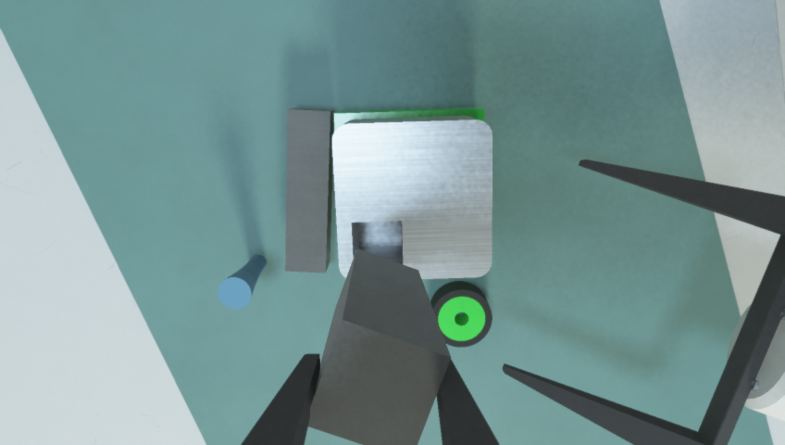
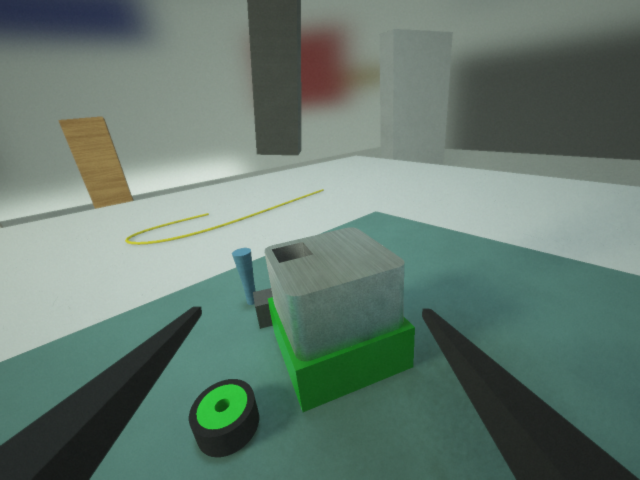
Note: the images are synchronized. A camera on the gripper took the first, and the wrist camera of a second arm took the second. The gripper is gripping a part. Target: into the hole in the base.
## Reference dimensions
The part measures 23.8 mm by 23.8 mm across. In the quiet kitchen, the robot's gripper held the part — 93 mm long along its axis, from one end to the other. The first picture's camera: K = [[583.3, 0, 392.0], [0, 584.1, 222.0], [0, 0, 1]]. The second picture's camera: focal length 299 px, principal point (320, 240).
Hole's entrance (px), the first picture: (377, 246)
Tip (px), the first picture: (376, 289)
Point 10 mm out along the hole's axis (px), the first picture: (376, 251)
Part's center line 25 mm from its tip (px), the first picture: (376, 306)
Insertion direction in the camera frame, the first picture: [0.00, -0.22, 0.98]
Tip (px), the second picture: (280, 152)
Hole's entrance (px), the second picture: (291, 251)
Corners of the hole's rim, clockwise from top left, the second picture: (271, 249), (302, 241), (313, 254), (279, 263)
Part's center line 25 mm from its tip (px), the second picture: (279, 107)
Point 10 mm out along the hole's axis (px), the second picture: (289, 238)
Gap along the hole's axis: 67.5 mm
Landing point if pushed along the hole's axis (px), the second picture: (294, 252)
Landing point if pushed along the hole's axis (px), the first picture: (380, 242)
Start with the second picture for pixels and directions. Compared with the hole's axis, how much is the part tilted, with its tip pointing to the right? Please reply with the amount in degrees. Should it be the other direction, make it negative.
-7
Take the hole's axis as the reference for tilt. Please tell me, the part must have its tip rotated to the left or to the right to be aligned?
To the right.
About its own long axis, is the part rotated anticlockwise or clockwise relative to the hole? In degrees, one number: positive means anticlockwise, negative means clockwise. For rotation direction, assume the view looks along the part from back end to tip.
-22
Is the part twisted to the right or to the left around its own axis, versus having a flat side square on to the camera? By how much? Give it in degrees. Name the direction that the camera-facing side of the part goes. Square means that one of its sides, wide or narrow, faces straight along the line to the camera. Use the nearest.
Left, 8°
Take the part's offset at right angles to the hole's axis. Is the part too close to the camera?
Yes.
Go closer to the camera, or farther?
Farther.
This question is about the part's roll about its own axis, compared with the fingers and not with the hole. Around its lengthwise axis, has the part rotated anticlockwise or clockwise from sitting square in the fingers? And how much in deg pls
Clockwise, 19°
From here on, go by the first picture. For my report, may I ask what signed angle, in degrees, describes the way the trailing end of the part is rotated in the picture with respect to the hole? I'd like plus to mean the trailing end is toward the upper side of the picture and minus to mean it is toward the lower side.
+6°
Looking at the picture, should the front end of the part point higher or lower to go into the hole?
higher
